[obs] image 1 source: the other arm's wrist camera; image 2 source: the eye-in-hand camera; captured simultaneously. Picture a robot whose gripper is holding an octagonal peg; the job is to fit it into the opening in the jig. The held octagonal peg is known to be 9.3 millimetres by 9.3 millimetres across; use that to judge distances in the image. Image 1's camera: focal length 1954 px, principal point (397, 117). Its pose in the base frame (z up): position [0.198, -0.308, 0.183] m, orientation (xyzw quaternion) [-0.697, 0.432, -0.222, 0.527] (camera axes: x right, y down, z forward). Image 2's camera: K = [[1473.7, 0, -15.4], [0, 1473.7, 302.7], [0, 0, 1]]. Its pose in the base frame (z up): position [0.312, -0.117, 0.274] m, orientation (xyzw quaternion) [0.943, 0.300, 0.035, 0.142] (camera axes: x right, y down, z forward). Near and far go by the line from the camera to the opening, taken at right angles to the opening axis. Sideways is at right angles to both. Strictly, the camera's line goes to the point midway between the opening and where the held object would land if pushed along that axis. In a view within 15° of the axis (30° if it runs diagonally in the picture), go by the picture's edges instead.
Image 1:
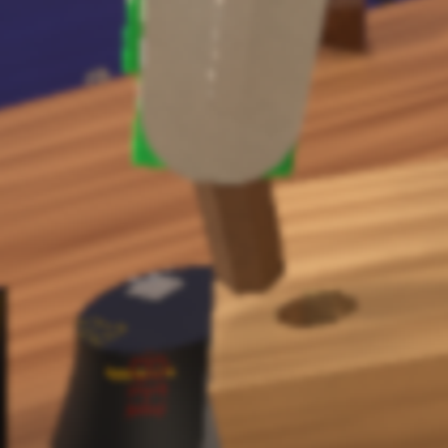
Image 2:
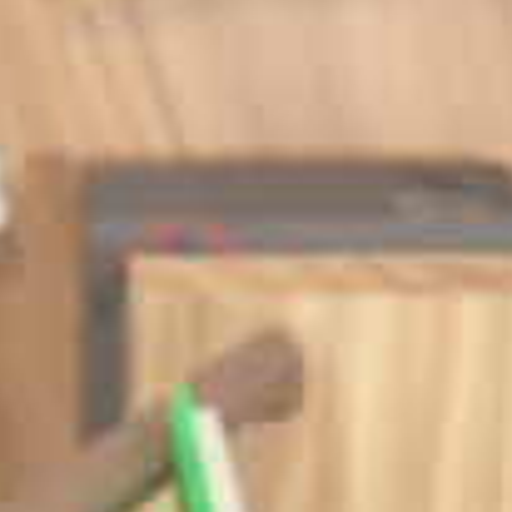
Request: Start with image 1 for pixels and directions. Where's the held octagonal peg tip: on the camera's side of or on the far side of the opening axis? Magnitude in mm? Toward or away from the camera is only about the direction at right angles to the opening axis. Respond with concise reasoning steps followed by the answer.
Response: Image 1: tip at (250, 265), opening at (316, 308)
Image 2: tip at (273, 358), opening at (268, 389)
Let g be the gap along the axis, d the offset away from image 1's camera, and s the offset to the right in image 1
s ≈ -7.7 mm
In image 1 it looks 7.3 mm out along the axis: 0.9 g + 0.43 d + 0.01 s = 7.3
In image 2 it looks 2.5 mm across the axis (right is positive): 0.93 d - 0.38 s = 2.5
Solving: g = 8.4 mm, d = -0.5 mm
Final answer: camera's side, 0.5 mm

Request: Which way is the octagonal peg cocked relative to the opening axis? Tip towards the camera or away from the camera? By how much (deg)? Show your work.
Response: If it were straight, the octagonal peg would be seen about 66° from end-on
It's seen about 33° from end-on
Its rear end leans 66 - 33 = 33° towards the camera, so its tip points away from the camera
Final answer: away, 33°

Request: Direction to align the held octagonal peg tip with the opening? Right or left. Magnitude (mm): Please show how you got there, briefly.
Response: Tip at (250, 265), opening at (316, 308)
Gap along the axis ≈ 8.4 mm
Pushed straight in, it lands at (261, 320)
Its miss has a component of 56.9 px left
Scale that way ≈ 7.37 px/mm
Offset = 56.9 / 7.37 = 7.7 mm
Final answer: right, 7.7 mm

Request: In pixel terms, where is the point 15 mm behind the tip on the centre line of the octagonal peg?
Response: (237, 202)

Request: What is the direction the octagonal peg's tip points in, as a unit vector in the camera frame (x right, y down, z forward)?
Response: [0.05, 0.59, 0.80]

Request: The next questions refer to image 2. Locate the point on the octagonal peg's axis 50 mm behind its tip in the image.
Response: (92, 494)

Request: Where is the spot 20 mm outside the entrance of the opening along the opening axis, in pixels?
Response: (293, 440)

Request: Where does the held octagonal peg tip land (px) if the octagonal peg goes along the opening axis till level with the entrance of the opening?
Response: (264, 340)
